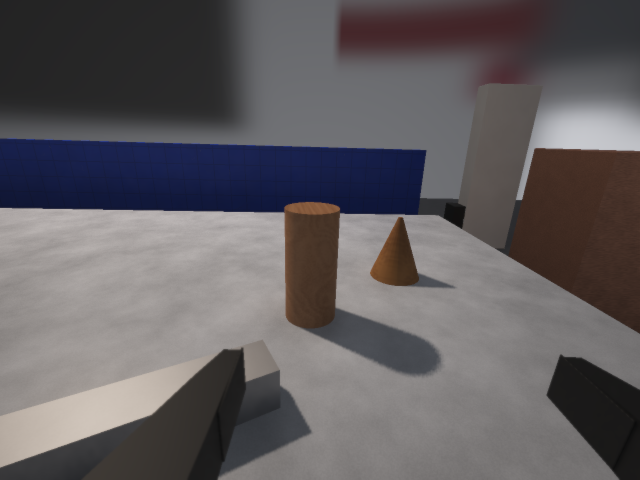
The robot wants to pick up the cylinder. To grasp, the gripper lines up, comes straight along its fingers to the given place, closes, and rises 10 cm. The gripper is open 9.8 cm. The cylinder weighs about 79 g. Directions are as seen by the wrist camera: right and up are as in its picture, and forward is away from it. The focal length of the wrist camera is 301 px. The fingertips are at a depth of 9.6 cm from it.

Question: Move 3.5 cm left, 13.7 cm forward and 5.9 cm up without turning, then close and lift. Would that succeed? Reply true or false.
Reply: true

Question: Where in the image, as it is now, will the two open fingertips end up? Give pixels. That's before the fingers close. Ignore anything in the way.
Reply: [243, 216] and [370, 219]
